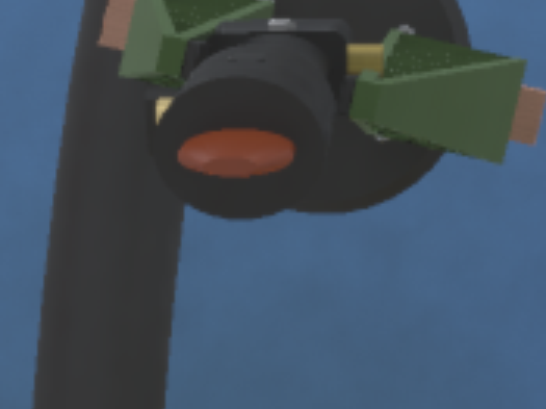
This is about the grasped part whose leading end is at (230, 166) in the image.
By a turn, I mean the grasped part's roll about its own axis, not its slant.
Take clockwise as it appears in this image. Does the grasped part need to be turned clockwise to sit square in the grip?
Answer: yes
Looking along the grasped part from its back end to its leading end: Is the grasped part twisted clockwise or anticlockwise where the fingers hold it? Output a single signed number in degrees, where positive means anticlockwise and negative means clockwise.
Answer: -13
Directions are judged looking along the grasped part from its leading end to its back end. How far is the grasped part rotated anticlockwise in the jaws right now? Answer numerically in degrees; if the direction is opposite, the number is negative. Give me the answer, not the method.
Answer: 13
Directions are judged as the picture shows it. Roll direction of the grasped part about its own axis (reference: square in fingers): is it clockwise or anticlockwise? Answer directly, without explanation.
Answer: anticlockwise
